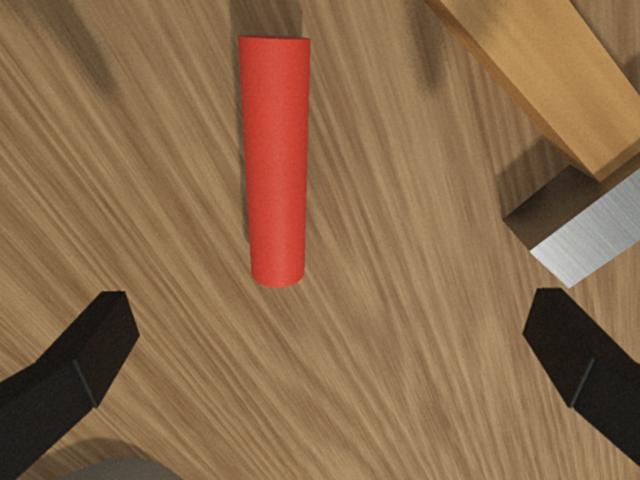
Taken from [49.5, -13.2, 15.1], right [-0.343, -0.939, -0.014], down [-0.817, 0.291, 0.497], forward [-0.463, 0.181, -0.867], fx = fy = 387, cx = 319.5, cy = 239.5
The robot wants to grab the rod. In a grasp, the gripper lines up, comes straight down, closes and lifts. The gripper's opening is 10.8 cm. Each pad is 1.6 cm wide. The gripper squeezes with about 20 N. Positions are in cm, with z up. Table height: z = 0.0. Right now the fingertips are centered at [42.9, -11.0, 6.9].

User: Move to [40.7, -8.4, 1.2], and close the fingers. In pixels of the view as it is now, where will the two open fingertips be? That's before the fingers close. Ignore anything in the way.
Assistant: [167, 278] and [413, 276]

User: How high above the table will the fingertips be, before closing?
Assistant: 1.2 cm

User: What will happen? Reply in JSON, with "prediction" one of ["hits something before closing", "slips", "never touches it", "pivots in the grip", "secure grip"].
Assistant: {"prediction": "secure grip"}

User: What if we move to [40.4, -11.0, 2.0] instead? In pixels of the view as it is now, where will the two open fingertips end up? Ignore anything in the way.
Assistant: [217, 279] and [480, 277]

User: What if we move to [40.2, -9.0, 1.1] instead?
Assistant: [185, 283] and [427, 281]
